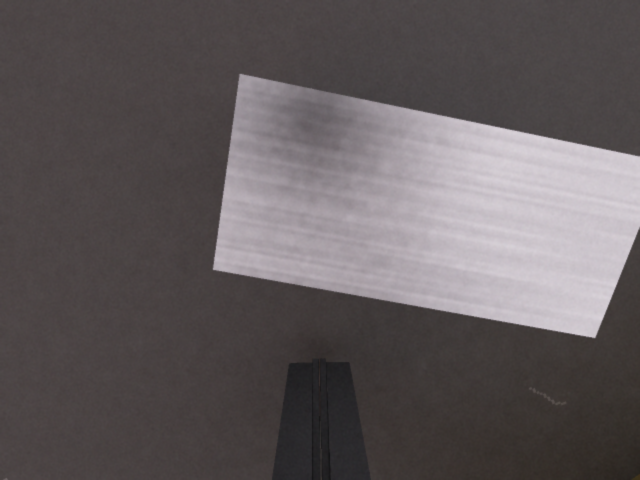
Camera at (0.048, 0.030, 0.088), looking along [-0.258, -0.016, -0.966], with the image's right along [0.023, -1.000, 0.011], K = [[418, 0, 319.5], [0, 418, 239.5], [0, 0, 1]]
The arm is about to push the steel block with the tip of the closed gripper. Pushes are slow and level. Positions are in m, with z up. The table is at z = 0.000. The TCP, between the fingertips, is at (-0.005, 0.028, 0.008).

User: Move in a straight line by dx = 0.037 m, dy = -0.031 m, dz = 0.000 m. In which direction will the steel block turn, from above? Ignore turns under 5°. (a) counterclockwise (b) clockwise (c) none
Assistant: a

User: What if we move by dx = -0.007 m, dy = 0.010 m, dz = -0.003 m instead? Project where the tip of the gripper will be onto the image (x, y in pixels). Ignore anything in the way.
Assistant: (273, 400)
